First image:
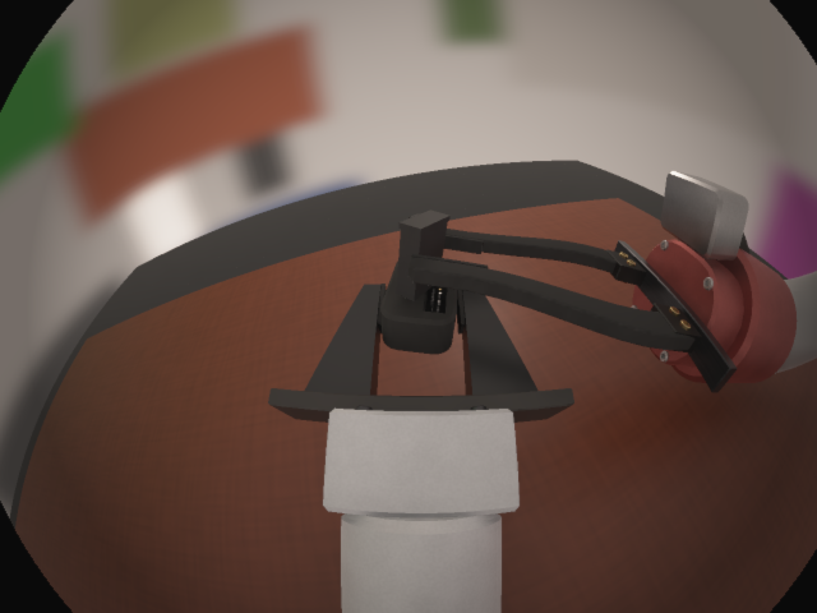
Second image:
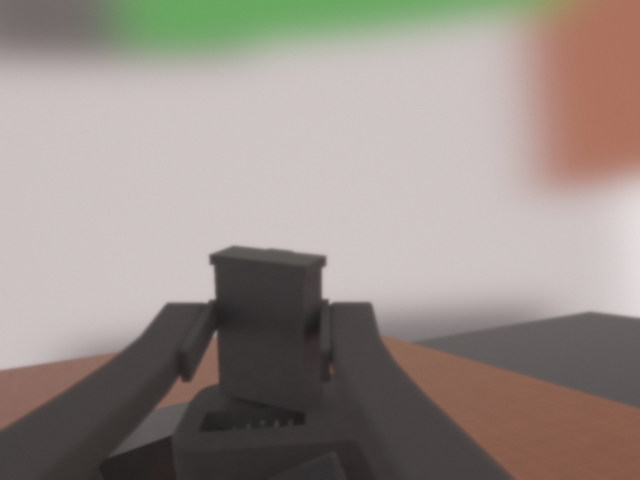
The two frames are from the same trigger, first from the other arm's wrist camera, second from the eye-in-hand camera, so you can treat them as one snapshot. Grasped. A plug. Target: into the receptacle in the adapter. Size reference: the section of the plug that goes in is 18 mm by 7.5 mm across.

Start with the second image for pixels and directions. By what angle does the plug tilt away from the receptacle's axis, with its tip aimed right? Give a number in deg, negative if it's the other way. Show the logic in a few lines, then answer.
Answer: Tip at x=271, y=395
20 mm back along its center line: x=268, y=293
If it were straight, that would be at x=260, y=291
The difference has a component of 7.9 px right
At about 5.57 px/mm, that's 7.9 / 5.57 = 1.4 mm
Its rear end leans asin(1.4 / 20) = 4° that way, so its tip points left
Final answer: -4
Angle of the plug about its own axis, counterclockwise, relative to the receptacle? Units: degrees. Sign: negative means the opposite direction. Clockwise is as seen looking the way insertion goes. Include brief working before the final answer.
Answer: Across its tip, its midline runs from x=230, y=386 to x=314, y=405
Matched to the receptacle, that would run from x=222, y=395 to x=319, y=395
So it's rolled about 25° clockwise
Final answer: -25
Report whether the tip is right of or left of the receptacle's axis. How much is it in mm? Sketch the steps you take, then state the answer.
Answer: Tip at x=271, y=395, receptacle at x=253, y=418
Gap along the axis ≈ 1.0 mm
Pushed straight in, it lands at x=271, y=400
Its miss has a component of 19.5 px right
Scale that way ≈ 5.55 px/mm
Offset = 19.5 / 5.55 = 3.5 mm
Final answer: 3.5 mm right
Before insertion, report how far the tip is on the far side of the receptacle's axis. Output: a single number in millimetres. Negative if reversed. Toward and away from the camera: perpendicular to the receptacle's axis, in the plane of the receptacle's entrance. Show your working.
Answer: The second image: tip at x=271, y=395, receptacle at x=253, y=418
The first image: tip at x=418, y=287, receptacle at x=436, y=295
Let g be the gap along the axis, d the offset away from the second image's camera, and s the offset to the right in the second image
s ≈ 3.5 mm
In the second image it looks 3.6 mm out along the axis: 0.91 g + 0.42 d - 0.01 s = 3.6
In the first image it looks -6.8 mm across the axis (right is positive): -0.99 d - 0.12 s = -6.8
Solving: g = 1.0 mm, d = 6.4 mm
Final answer: 6.4
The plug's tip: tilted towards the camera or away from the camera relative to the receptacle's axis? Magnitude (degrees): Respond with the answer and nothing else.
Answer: 4 degrees away
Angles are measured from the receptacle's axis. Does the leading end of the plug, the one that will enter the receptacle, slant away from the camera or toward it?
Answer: away
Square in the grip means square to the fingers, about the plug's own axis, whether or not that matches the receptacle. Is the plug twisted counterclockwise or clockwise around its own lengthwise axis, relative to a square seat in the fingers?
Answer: Clockwise
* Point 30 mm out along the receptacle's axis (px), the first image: x=442, y=219
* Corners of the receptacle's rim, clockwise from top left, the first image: x=427, y=280, x=447, y=282, x=445, y=313, x=422, y=311
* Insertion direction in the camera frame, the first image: [-0.04, 0.76, 0.64]
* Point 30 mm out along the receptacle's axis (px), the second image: x=235, y=251
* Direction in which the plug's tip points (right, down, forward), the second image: [0.01, 0.98, 0.22]
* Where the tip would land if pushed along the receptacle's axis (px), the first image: x=418, y=289
